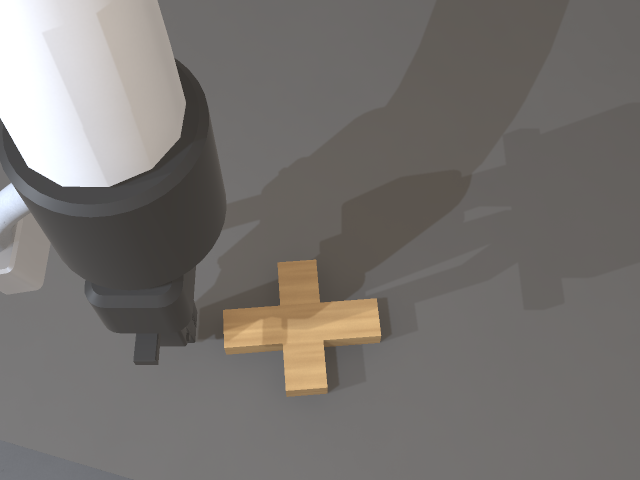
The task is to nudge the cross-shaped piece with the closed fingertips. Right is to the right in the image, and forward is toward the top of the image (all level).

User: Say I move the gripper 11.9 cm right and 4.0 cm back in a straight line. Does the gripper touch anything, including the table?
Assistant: Yes
